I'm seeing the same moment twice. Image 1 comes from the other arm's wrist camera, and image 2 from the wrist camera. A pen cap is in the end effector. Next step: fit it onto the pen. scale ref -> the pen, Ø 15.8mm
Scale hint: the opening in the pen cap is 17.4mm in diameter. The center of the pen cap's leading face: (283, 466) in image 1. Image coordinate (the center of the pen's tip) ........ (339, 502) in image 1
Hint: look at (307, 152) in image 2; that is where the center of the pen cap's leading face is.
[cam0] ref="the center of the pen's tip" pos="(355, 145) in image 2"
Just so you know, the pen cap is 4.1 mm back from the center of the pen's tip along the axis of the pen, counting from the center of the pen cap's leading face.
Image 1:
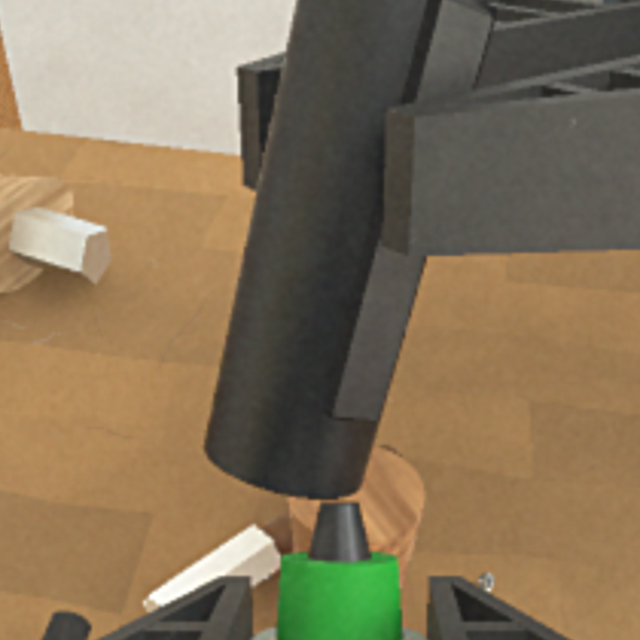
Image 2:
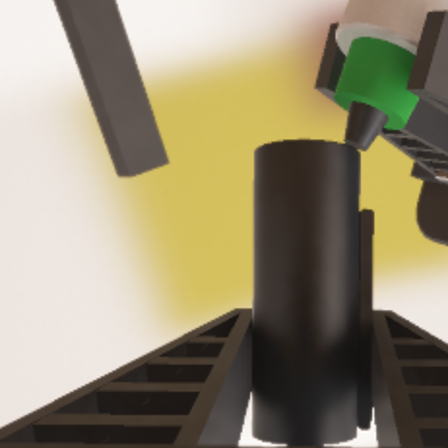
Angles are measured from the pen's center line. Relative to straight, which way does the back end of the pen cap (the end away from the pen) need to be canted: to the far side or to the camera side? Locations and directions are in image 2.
Far side
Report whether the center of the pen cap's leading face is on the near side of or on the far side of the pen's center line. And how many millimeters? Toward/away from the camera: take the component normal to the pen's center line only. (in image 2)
Far side, 3 mm
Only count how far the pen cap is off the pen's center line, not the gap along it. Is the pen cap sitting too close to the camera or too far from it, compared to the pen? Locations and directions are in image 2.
Too far
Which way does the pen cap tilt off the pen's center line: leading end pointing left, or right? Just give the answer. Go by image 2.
Left
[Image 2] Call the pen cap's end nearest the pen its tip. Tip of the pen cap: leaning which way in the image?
Left
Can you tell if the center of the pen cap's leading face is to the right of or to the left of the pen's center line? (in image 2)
Left
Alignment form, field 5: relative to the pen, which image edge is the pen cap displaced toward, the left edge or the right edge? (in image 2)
Left edge
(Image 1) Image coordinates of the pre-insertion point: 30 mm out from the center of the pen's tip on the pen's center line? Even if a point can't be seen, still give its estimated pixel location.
(340, 243)
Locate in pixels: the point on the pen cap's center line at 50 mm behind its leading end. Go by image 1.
(393, 21)
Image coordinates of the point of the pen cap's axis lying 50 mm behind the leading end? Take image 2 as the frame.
(304, 415)
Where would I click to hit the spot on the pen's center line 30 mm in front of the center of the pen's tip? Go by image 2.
(294, 295)
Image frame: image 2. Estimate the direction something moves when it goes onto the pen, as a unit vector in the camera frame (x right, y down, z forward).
[0.38, -0.92, -0.03]
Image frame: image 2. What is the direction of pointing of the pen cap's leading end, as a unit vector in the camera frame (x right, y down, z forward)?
[0.01, -1.00, -0.01]
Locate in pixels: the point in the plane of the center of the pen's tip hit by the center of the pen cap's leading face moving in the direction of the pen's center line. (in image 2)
(315, 132)
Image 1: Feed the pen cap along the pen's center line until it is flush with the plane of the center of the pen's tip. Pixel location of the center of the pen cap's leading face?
(283, 499)
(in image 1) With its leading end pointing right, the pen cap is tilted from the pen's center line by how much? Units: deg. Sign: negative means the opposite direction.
-14
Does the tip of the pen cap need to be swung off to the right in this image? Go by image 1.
Yes.
